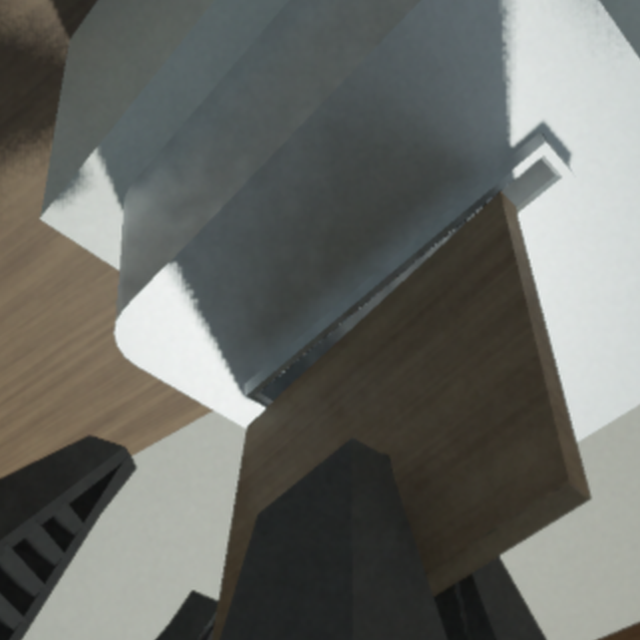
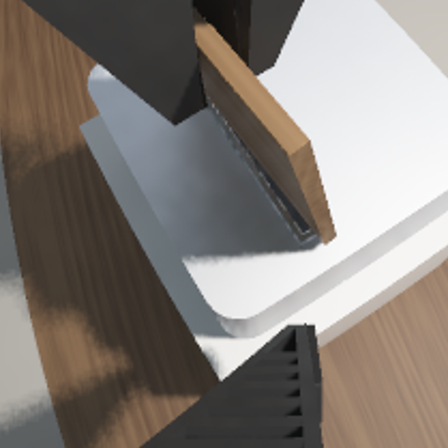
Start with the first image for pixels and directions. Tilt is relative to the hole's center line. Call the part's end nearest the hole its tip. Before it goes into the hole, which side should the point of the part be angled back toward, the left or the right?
It should be angled back toward the left.
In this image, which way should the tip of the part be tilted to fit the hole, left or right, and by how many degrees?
Left, 6 degrees
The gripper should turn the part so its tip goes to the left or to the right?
So the tip goes to the left.
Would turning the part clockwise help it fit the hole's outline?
Yes.
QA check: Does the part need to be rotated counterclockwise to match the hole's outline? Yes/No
No
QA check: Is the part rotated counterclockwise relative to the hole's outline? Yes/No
Yes
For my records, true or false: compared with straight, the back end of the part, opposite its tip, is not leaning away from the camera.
True
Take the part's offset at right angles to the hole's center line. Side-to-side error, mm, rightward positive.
-5 mm
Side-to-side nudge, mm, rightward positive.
5 mm
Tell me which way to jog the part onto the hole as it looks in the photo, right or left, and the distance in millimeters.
Right, 5 millimeters
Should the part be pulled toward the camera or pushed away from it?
pulled
